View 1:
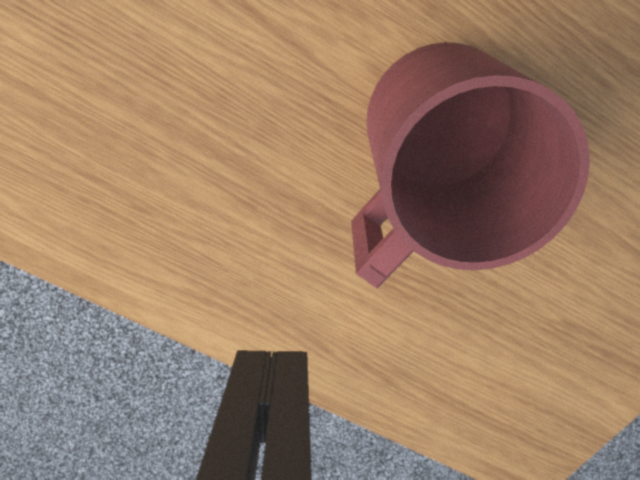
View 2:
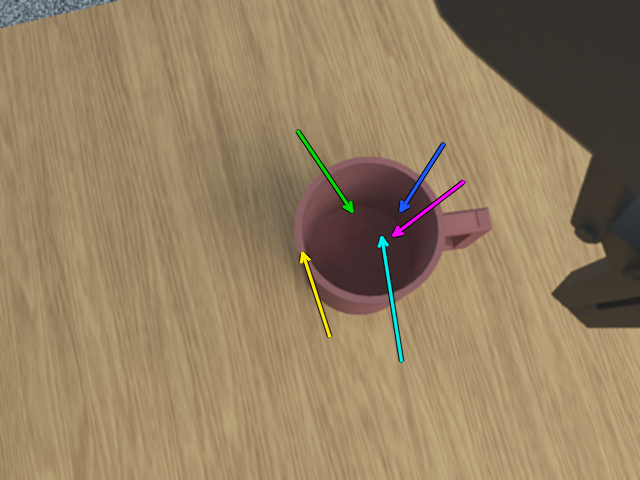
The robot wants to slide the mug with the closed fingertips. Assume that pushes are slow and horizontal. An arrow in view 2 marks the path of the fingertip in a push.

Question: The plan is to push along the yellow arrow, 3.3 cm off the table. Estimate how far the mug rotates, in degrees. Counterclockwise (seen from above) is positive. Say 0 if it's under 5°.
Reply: -40
